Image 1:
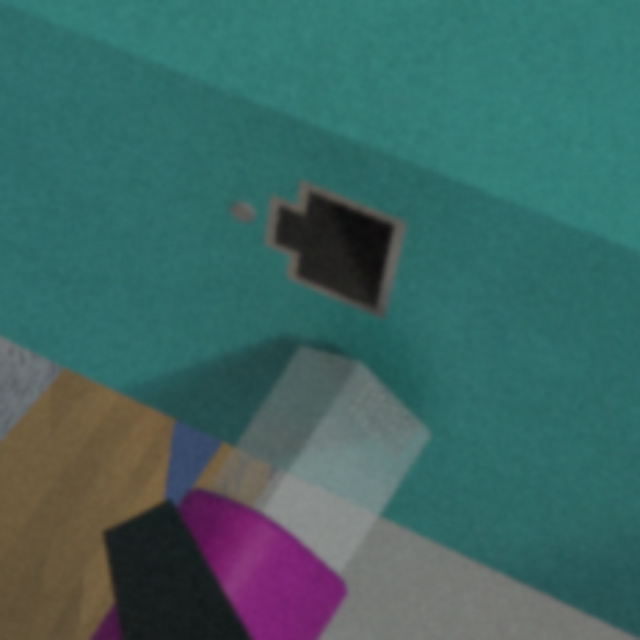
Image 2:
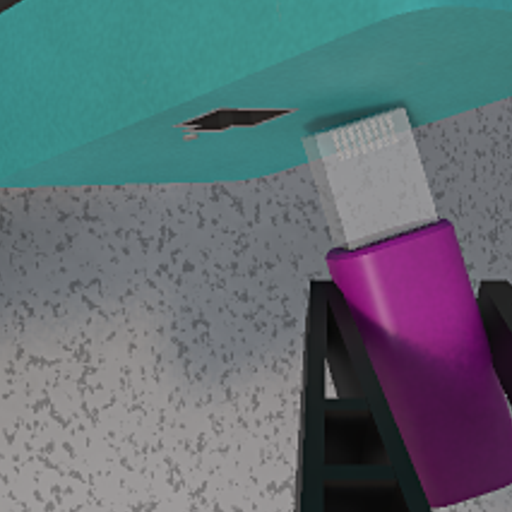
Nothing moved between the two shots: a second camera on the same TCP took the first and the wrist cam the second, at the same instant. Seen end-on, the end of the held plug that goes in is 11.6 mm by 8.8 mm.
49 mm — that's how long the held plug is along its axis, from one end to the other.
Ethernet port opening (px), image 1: (343, 251)
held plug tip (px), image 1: (367, 387)
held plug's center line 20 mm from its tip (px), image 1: (237, 587)
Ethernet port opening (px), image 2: (236, 117)
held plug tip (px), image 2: (351, 121)
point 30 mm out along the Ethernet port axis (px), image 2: (279, 363)
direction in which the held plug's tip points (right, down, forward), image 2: [-0.31, -0.95, -0.06]
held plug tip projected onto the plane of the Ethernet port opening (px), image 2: (349, 108)
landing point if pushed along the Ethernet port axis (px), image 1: (377, 373)

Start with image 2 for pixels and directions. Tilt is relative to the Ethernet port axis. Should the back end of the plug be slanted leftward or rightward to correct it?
It should be slanted leftward.

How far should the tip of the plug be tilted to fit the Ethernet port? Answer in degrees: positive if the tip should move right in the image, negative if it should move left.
+7°

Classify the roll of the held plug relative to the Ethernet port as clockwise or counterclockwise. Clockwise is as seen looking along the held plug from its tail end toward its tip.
counterclockwise

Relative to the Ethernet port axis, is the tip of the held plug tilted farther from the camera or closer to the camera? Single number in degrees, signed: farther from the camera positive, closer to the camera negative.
-13

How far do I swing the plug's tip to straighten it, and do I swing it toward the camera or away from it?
13°, away from the camera

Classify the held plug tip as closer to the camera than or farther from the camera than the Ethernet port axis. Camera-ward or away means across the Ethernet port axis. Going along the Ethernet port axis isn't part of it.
farther

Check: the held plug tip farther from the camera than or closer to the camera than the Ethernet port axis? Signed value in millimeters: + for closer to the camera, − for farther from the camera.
-7.9

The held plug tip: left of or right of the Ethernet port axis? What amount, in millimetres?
right, 13.5 mm

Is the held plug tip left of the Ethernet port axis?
no

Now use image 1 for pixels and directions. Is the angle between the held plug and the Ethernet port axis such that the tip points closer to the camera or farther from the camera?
closer

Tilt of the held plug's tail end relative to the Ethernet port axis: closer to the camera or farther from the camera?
farther
